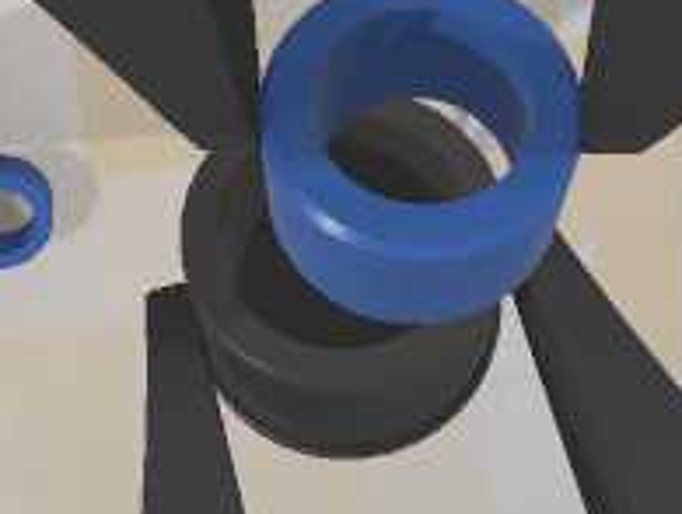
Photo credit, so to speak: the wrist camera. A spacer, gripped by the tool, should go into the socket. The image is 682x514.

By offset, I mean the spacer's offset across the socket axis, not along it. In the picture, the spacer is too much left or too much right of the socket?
Too much right

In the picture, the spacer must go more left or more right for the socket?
More left

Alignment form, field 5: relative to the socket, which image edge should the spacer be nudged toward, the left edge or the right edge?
Left edge

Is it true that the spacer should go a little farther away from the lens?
Yes

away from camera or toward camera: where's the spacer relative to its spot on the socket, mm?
toward camera, 6 mm

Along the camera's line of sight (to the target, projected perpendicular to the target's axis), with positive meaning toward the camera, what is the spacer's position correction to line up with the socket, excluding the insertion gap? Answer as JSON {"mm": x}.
{"mm": -6}
